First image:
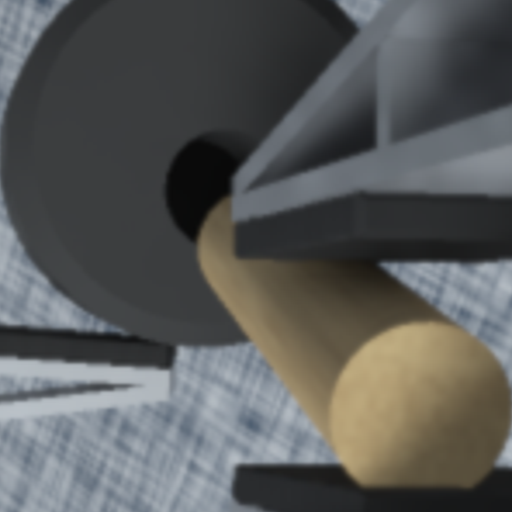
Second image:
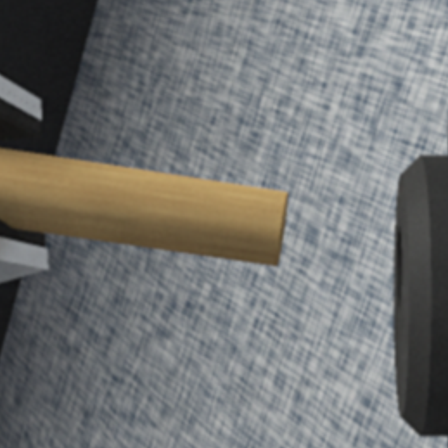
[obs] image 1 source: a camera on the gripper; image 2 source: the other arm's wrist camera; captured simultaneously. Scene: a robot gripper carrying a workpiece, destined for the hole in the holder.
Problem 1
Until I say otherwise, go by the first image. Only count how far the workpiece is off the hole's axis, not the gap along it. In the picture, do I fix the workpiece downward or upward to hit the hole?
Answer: Fix it upward in the picture.

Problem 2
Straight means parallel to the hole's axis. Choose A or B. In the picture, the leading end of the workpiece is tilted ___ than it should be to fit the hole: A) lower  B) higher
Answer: B

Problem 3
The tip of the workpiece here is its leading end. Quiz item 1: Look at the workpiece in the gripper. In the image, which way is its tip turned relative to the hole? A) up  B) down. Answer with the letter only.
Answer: A

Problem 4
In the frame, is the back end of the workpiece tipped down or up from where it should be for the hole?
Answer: down
